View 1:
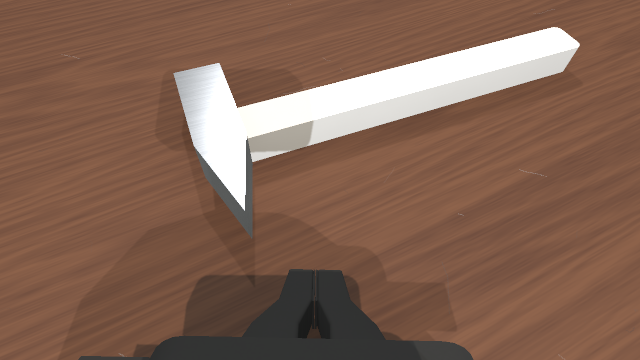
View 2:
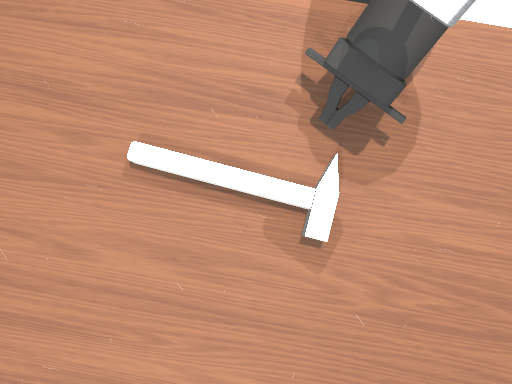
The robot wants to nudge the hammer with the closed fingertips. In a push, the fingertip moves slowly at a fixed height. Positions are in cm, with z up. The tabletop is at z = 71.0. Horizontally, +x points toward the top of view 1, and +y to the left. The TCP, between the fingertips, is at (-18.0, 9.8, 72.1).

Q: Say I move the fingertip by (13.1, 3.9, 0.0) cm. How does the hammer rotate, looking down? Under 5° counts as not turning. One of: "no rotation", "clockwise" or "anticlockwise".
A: anticlockwise

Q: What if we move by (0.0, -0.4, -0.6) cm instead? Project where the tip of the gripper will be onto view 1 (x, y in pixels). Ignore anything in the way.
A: (326, 288)
